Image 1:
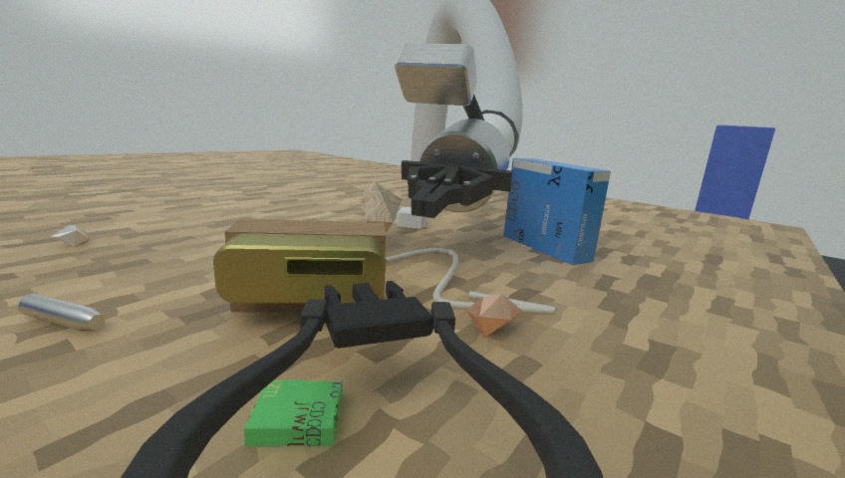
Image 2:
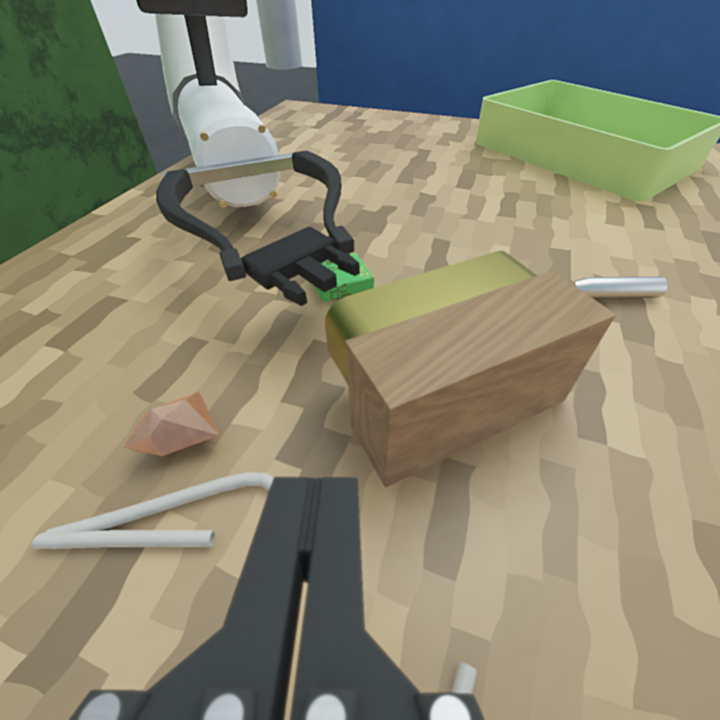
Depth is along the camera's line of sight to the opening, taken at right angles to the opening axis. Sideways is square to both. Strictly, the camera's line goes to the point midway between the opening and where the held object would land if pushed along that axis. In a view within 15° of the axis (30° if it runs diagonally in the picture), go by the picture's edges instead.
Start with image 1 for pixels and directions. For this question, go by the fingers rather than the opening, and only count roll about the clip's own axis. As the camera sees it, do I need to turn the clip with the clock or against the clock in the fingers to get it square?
against
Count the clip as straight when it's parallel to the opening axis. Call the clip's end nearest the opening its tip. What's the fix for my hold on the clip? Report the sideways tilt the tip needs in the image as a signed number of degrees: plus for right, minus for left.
16.2°
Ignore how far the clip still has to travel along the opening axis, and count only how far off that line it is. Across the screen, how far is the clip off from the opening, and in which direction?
18.2 mm to the right
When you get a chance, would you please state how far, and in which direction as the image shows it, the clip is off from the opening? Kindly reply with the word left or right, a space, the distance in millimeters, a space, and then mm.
right 18.2 mm
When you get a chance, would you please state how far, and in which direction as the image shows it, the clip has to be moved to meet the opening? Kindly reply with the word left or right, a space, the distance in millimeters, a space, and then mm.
left 18.2 mm
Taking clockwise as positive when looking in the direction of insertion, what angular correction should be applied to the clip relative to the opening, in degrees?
-1.9°
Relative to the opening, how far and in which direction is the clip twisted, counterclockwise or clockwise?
It's twisted 1.9° clockwise.
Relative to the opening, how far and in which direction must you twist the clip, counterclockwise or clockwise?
Twist it 1.9° counterclockwise.
